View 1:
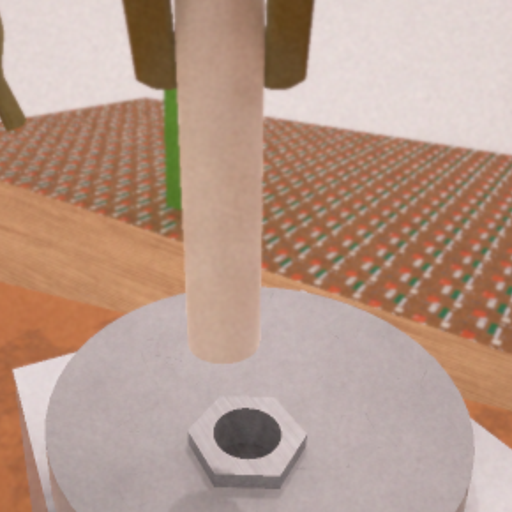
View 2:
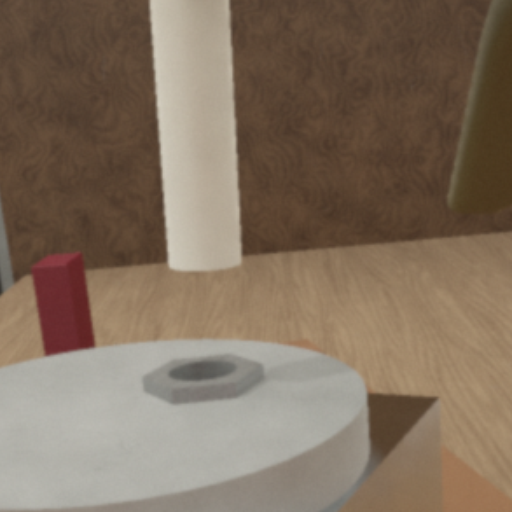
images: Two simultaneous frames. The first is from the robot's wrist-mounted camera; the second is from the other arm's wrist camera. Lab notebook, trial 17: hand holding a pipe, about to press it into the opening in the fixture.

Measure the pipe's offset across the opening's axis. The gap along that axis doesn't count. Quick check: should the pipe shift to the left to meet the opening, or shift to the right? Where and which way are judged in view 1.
It should shift to the right.
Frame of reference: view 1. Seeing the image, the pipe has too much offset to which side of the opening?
The left
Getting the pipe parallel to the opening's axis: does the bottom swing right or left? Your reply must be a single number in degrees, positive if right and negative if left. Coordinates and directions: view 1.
-1
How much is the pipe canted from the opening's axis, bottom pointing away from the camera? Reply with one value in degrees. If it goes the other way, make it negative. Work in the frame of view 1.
2
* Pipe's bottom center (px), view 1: x=224, y=340
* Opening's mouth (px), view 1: x=247, y=432
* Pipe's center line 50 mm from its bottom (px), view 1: x=221, y=118
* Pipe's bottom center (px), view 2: x=205, y=264
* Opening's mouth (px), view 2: x=202, y=370
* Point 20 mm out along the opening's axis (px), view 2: x=193, y=285
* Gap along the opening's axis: 25.4 mm
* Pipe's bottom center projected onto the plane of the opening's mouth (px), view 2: x=216, y=375
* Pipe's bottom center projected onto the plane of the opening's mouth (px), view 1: x=222, y=432
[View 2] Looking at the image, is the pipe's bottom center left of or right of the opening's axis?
Right
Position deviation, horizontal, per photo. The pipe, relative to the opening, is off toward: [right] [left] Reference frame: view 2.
Right
